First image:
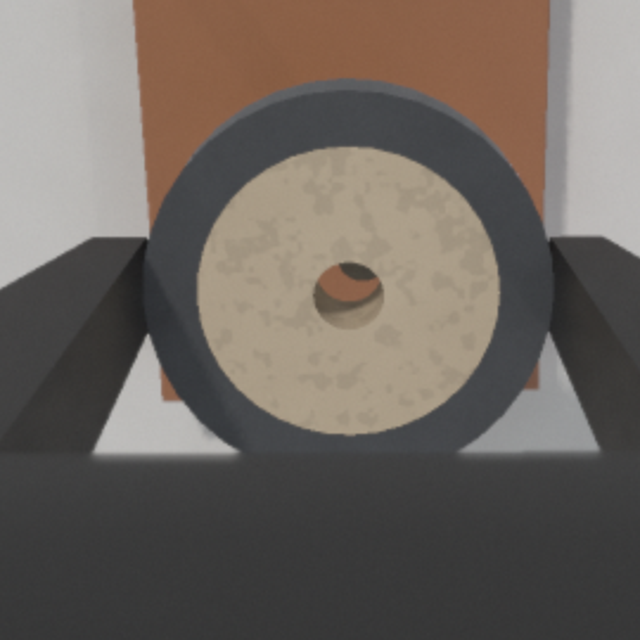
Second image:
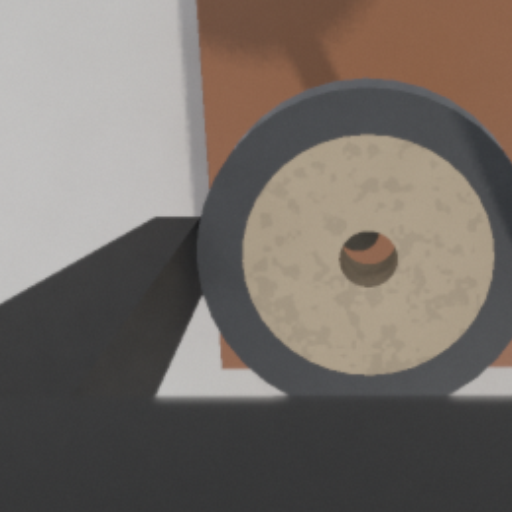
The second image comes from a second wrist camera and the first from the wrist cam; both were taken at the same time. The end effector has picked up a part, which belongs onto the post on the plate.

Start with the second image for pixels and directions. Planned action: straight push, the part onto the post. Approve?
No. Swing the part's tail end 2° left, pivoting on its leading end. Move the part 2 mm left and 1 mm away from the camera. Then push it straight on.
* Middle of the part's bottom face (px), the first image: (349, 270)
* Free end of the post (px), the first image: (363, 256)
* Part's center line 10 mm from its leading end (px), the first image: (348, 295)
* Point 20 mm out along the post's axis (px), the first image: (370, 307)
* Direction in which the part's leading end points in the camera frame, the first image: [-0.02, -0.30, 0.95]
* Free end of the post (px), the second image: (357, 230)
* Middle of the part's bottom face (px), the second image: (368, 238)
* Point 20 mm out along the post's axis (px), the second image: (349, 271)
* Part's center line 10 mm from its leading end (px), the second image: (368, 258)
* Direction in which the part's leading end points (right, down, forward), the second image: [-0.02, -0.30, 0.95]
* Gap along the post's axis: 5 mm
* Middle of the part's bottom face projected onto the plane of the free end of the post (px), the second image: (370, 228)
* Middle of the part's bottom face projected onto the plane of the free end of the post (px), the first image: (348, 258)
